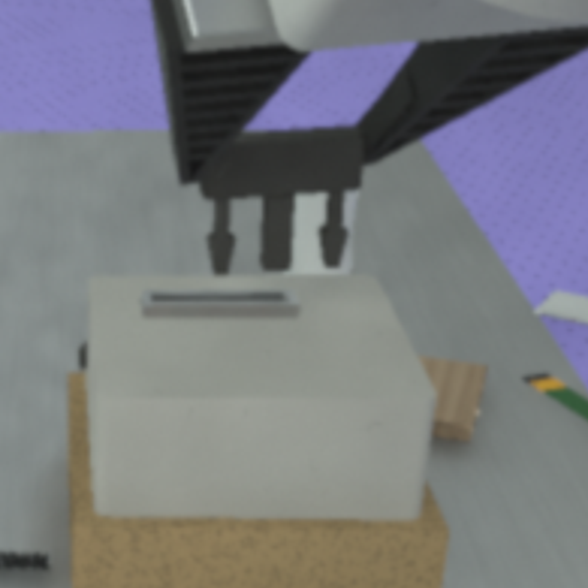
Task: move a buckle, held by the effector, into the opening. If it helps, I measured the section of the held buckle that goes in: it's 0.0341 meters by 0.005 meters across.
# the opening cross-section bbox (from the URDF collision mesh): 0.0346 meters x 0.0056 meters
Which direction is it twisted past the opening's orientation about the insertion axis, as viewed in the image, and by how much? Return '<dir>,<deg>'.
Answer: counterclockwise,4
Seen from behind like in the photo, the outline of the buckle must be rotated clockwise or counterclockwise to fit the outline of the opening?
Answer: clockwise
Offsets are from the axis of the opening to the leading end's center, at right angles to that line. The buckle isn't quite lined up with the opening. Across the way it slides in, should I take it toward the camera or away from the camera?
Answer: away
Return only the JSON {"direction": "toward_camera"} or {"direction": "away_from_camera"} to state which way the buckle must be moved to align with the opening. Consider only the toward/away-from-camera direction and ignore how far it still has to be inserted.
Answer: {"direction": "away_from_camera"}
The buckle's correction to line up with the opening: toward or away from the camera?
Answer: Away
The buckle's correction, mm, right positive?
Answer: -13.2 mm
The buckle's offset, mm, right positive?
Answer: 13.2 mm
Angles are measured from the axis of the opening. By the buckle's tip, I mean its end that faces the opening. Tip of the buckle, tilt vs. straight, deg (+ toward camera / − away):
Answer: -4°
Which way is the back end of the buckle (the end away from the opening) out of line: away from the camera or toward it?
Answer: Toward it
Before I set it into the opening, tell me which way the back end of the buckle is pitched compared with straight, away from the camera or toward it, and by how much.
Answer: Toward the camera by 4°
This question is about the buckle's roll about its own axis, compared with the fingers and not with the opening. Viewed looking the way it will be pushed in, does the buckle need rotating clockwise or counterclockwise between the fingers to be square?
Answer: counterclockwise
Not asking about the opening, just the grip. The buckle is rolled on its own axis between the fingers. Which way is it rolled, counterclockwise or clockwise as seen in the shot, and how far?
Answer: Clockwise, 13°
